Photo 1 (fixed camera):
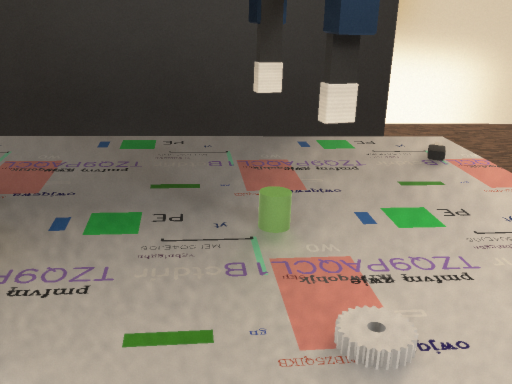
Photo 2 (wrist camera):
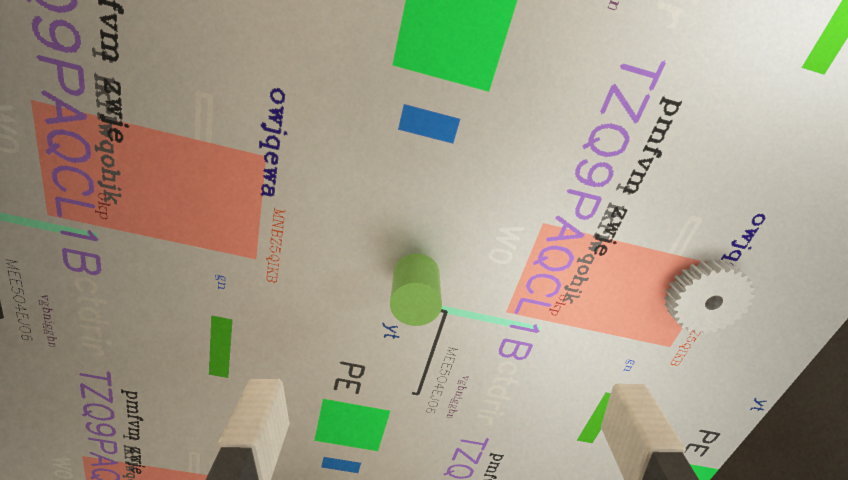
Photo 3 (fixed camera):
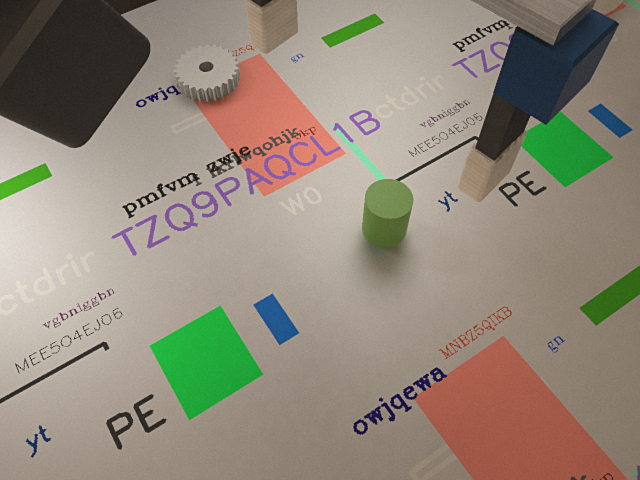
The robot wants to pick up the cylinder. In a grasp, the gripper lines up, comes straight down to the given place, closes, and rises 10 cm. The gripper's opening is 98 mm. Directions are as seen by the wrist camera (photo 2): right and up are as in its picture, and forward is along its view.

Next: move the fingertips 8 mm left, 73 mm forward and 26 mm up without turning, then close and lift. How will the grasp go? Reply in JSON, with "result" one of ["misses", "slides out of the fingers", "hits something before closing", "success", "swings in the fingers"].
{"result": "success"}
